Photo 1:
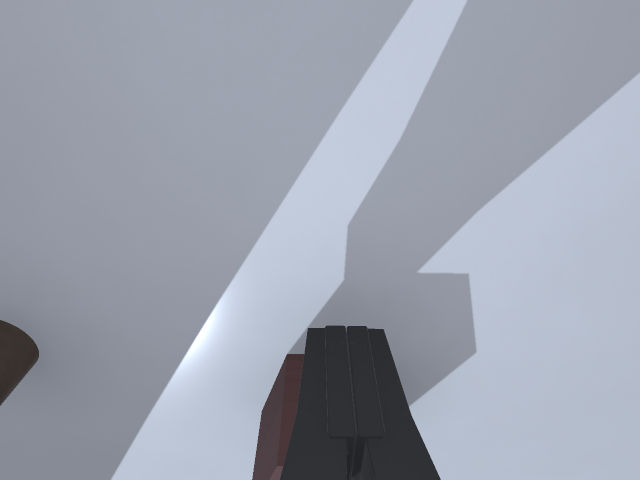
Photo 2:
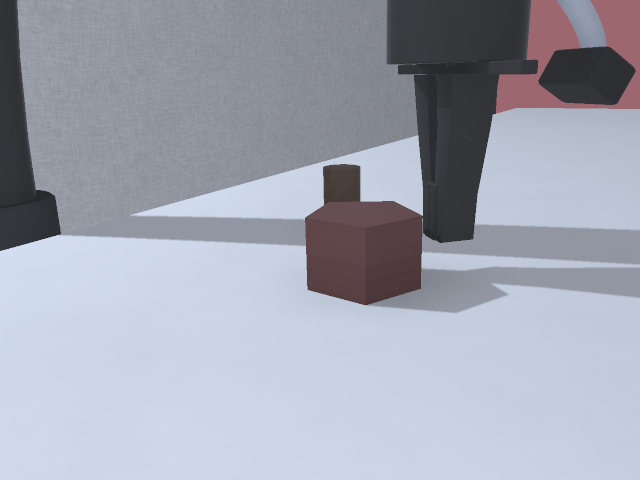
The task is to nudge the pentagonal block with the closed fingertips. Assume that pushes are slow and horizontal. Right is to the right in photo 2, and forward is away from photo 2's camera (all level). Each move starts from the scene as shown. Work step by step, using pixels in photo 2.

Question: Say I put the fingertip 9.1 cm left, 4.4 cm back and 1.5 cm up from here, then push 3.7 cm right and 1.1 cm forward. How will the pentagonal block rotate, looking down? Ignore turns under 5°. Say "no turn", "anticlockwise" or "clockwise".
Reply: Center of mass: (363, 248)
Path: (286, 236) to (358, 229)
Looking along the push, its line passes 1.7 cm right of the center of mass.
Pushing on the right turns it counterclockwise.
Answer: anticlockwise

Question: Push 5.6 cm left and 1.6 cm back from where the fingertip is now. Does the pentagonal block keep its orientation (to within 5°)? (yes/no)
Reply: Center of mass: (363, 248)
Path: (447, 236) to (353, 246)
The line of the push goes through the center of mass.
That leaves almost no lever to turn it.
Answer: yes

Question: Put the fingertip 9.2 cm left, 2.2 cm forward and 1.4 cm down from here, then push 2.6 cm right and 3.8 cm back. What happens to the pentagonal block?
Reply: Center of mass: (363, 248)
Path: (292, 251) to (334, 270)
Looking along the push, its line passes 1.4 cm right of the center of mass.
Pushing on the right turns it counterclockwise.
Answer: It slides, and turns counterclockwise by about 25° (seen from above).

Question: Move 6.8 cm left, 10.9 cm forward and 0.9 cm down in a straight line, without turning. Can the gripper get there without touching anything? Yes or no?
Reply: Path of the gripper's tip: (447, 236) to (328, 209)
Height above the table: 2.2 cm to 1.4 cm
After 10.5 cm, a finger hits the wooden cylinder at (347, 169).
Answer: No

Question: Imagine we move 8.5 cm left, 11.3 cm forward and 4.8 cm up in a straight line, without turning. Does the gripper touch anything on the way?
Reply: Path of the gripper's tip: (447, 236) to (304, 135)
Height above the table: 2.2 cm to 7.0 cm
Nothing is in the way.
Answer: No
